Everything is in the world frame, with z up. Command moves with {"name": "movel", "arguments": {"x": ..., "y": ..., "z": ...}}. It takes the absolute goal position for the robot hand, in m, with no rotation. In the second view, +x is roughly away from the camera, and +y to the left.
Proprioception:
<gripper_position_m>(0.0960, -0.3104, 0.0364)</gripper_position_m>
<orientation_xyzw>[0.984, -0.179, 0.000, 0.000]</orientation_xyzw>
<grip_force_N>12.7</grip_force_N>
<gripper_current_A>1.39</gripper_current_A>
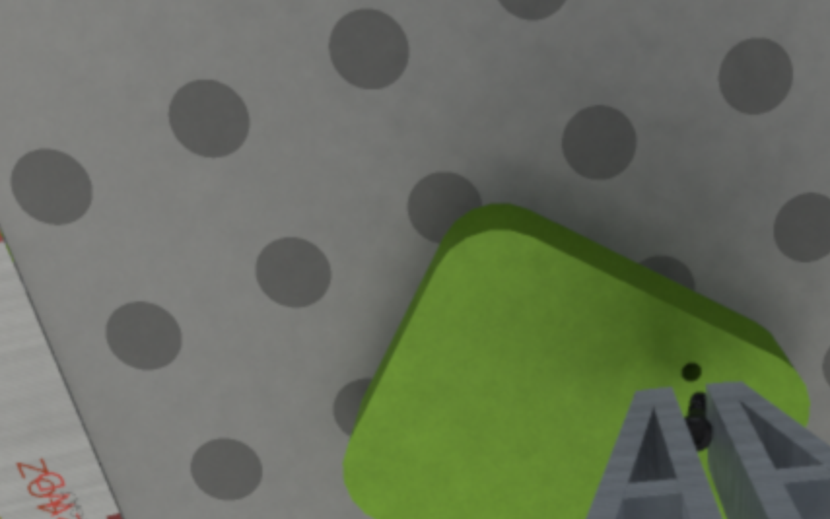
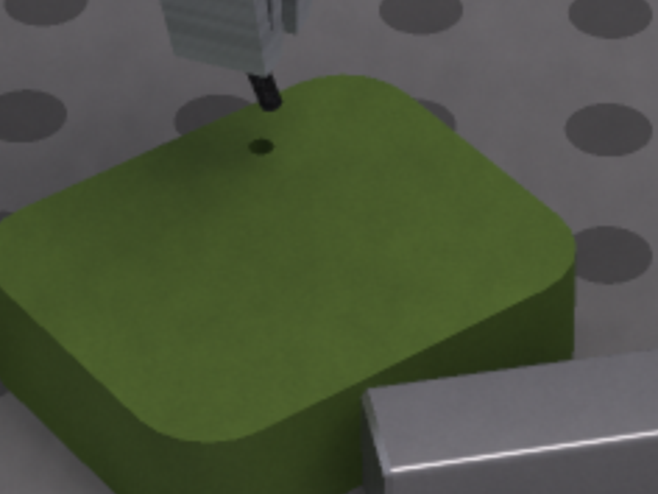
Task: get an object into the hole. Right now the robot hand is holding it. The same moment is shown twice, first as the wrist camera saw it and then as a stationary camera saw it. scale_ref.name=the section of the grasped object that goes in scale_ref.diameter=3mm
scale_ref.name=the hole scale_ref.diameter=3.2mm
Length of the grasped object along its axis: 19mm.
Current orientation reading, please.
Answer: [0.984, -0.179, 0.000, 0.000]
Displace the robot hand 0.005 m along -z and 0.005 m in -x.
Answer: {"name": "movel", "arguments": {"x": 0.0910, "y": -0.3104, "z": 0.0314}}
